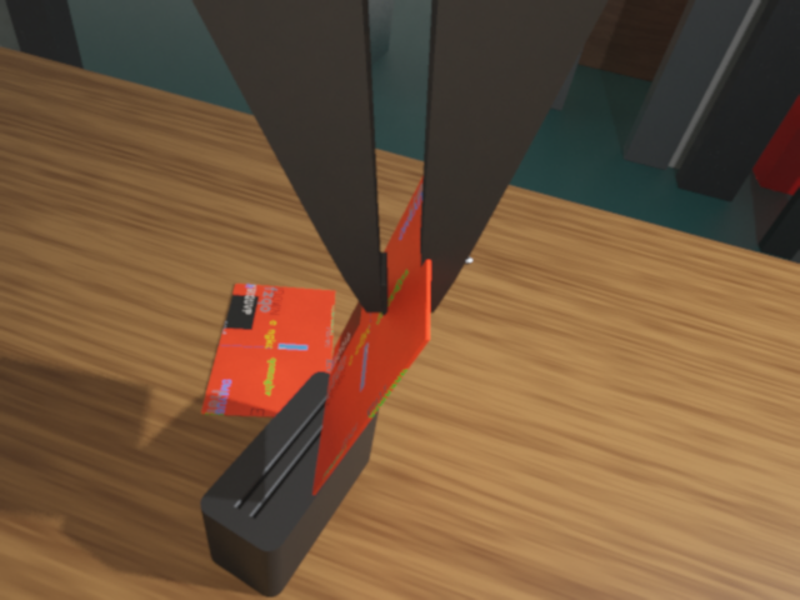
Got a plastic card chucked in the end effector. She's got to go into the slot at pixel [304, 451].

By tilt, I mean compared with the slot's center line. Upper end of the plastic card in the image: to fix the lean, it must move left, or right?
left
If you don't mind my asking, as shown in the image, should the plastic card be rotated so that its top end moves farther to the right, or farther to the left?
Its top end should move 13° farther to the left.
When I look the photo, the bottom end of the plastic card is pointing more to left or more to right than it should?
left
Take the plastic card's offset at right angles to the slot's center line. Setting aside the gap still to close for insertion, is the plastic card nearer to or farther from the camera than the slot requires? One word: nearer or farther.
farther
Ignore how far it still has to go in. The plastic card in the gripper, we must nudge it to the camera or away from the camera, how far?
To the camera, 5 mm.
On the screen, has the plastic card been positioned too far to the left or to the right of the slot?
It has been positioned too far to the right.
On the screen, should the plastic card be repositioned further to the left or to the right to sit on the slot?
It should be repositioned further to the left.
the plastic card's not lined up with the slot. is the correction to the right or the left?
to the left
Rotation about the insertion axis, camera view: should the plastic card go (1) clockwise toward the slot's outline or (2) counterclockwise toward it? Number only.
1
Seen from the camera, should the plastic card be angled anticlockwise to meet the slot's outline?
No
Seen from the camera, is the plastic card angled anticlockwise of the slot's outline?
Yes
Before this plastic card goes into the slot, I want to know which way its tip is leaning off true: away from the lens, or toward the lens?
Away from the lens
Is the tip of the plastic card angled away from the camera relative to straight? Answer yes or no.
yes
